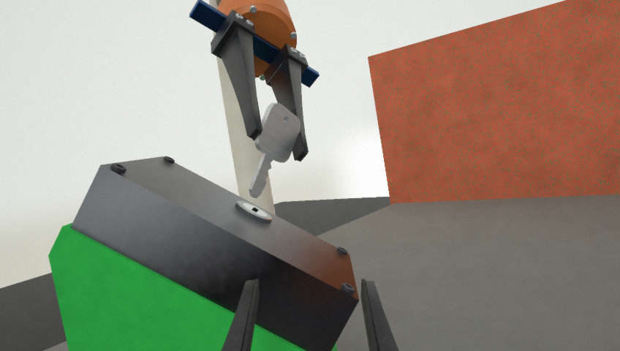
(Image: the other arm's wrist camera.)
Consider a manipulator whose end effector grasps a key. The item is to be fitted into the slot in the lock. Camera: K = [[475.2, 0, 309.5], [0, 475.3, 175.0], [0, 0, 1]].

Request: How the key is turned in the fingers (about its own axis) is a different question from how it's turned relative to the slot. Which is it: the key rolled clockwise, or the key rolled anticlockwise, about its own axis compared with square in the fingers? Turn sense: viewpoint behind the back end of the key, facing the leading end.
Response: Anticlockwise

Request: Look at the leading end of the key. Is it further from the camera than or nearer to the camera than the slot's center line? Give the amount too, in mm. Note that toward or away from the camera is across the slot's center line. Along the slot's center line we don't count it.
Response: Hard to tell from this view: somewhere between 6.0 mm nearer and 5.0 mm further. I'd look again from closer, or from another side.

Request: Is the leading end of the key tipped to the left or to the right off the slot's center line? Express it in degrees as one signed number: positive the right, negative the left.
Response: 6

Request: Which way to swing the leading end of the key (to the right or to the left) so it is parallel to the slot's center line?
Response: Left

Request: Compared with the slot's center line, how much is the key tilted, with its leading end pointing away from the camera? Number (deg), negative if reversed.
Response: -16

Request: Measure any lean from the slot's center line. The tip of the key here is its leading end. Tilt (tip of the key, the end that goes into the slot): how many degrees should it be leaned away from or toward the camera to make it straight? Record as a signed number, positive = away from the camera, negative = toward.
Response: 16°

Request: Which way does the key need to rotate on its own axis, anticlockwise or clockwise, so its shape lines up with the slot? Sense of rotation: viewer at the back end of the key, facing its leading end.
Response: Anticlockwise

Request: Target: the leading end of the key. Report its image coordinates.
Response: (253, 197)

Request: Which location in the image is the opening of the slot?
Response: (255, 209)

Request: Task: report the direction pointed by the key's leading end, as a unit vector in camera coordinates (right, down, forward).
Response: [-0.35, 0.92, -0.18]

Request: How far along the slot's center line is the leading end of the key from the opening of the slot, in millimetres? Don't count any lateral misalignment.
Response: 6.2 mm

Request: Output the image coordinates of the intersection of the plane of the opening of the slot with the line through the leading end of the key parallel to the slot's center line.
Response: (248, 207)

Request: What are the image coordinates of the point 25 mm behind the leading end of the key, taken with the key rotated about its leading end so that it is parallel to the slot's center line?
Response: (275, 155)
